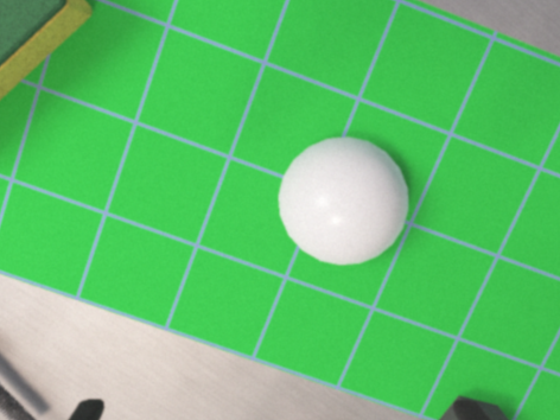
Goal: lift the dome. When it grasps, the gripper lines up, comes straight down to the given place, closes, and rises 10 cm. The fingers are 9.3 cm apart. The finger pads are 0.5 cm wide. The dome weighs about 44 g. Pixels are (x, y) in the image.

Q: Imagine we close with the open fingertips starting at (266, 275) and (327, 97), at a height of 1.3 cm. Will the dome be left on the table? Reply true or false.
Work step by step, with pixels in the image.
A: Way in: clear.
The fingers overlap it by 0.8 cm from their tips.
They only catch its edge, so the first finger pushes it aside.
Answer: true
